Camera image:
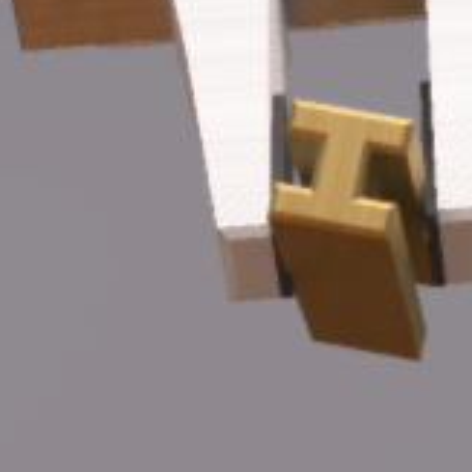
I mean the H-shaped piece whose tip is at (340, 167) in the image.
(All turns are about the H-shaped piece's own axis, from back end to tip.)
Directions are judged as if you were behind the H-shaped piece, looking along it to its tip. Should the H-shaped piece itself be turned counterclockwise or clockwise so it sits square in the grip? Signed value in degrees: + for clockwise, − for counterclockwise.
+15.7
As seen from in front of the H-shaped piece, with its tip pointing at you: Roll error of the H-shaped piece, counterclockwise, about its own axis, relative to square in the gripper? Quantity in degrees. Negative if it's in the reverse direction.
-15.7
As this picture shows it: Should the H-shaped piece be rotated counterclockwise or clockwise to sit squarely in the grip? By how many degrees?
15.7 degrees counterclockwise
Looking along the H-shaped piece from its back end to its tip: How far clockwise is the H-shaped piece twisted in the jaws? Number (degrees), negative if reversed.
-15.7
